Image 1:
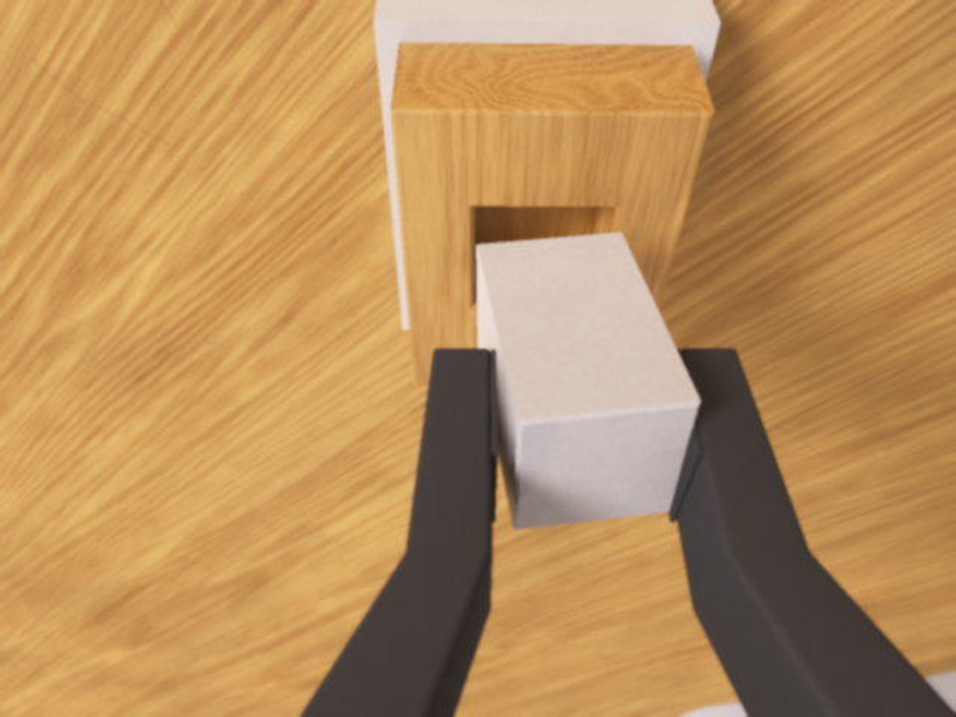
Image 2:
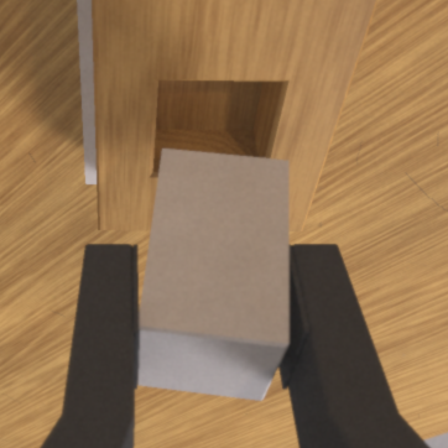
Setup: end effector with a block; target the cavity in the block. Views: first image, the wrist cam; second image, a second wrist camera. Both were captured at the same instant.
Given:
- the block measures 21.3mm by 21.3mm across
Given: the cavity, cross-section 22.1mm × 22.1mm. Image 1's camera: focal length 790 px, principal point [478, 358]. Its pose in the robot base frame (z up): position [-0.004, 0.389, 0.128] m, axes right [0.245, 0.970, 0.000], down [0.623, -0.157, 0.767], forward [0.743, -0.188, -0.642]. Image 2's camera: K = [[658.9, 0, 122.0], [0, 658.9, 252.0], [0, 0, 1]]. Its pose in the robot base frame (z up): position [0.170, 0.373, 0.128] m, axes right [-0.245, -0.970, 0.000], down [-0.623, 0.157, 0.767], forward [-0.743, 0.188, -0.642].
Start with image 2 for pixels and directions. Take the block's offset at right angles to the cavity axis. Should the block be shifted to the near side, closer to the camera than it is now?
Yes

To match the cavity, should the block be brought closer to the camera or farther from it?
Closer

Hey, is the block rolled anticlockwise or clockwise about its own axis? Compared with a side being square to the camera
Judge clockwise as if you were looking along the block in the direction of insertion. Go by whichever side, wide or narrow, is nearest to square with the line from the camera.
Clockwise

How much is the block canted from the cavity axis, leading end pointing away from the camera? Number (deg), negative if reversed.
-5

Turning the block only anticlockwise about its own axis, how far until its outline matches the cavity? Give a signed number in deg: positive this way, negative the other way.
-1

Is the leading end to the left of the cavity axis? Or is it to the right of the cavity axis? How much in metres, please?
0.0007 m left

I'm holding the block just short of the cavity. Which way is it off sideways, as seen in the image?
Left.

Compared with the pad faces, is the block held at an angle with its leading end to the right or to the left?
Right

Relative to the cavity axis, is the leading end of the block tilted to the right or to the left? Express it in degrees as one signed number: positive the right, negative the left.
9

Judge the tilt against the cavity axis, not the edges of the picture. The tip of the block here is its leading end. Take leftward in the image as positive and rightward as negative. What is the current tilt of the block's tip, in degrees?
-9°

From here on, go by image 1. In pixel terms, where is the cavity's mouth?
[540, 261]

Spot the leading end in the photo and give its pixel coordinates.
[545, 294]

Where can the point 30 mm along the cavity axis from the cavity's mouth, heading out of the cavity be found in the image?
[551, 405]

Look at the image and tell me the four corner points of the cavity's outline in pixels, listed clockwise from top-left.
[475, 209], [615, 210], [598, 307], [474, 307]

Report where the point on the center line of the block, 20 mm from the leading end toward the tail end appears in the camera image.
[574, 386]

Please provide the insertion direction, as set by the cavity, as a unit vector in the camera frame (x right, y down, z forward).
[0.00, -0.77, 0.64]

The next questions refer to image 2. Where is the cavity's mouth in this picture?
[214, 132]

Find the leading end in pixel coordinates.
[217, 191]

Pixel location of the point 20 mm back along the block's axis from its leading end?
[211, 285]

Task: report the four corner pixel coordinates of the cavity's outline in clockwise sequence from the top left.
[158, 82], [283, 83], [262, 175], [153, 174]

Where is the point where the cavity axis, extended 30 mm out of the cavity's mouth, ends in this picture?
[230, 254]

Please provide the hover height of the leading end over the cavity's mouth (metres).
0.0117

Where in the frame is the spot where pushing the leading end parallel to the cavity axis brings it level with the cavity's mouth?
[212, 149]

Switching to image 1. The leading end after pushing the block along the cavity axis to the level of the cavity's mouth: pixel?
[541, 243]

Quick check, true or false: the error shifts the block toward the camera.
True

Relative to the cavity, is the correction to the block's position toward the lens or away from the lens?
Away from the lens
